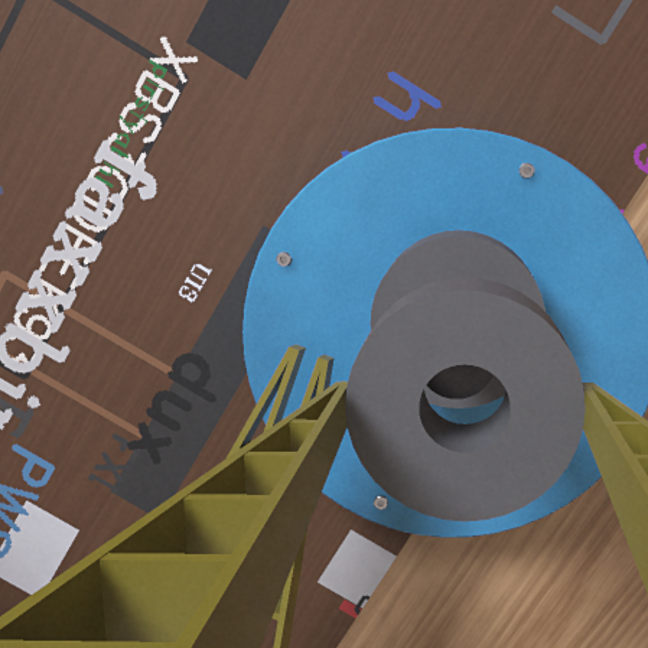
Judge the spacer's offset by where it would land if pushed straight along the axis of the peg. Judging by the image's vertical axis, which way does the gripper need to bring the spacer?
Up
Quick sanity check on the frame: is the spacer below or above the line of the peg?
Below
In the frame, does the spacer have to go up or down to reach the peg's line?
It has to go up in the frame.
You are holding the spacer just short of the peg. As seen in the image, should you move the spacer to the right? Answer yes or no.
No
